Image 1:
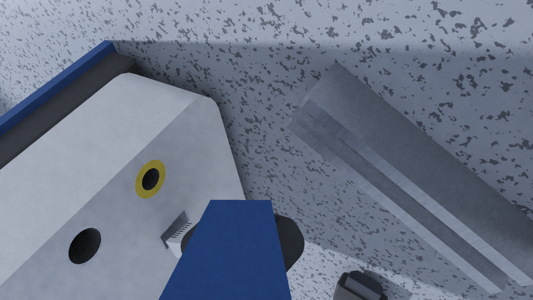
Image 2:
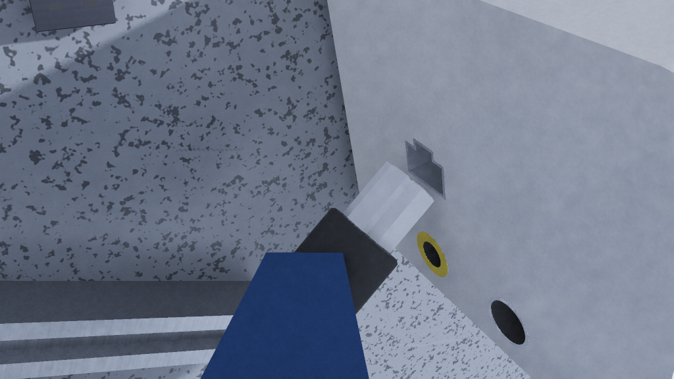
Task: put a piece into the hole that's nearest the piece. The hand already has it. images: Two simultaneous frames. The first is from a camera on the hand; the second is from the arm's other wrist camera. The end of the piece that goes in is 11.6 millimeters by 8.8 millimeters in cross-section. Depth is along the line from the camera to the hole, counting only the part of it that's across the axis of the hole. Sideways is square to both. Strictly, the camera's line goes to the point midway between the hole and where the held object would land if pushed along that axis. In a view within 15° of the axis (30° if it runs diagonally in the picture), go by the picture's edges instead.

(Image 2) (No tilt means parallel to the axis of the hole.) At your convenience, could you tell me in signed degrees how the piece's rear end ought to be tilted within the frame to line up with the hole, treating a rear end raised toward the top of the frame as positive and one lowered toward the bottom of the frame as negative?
+24°
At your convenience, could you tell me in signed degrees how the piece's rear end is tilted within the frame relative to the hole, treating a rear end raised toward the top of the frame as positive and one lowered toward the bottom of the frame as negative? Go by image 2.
-24°
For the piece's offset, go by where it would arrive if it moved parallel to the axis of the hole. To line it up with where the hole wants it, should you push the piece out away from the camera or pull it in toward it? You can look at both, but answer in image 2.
Push out
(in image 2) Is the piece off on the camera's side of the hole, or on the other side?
the camera's side
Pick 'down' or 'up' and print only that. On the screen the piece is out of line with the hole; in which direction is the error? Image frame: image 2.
down
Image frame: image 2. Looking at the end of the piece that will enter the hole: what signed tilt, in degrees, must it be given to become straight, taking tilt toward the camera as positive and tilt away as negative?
-20°
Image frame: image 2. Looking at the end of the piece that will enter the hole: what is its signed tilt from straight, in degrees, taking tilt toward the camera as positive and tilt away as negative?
20°
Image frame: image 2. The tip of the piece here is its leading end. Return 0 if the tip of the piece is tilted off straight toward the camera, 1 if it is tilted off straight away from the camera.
0
